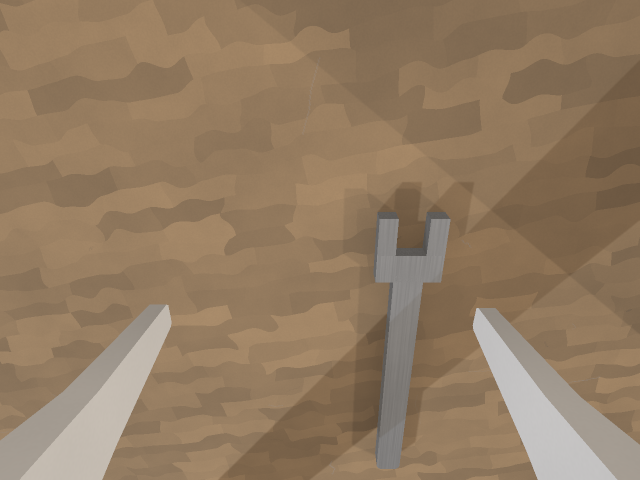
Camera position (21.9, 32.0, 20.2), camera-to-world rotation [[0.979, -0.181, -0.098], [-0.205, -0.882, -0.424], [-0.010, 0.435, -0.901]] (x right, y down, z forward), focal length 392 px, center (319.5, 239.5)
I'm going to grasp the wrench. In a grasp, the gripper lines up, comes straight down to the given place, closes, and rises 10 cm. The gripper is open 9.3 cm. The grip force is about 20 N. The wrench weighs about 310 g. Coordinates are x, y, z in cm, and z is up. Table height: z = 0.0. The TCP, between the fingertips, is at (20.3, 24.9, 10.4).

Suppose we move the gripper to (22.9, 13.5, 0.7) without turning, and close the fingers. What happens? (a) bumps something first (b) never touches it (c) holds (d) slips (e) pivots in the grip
c
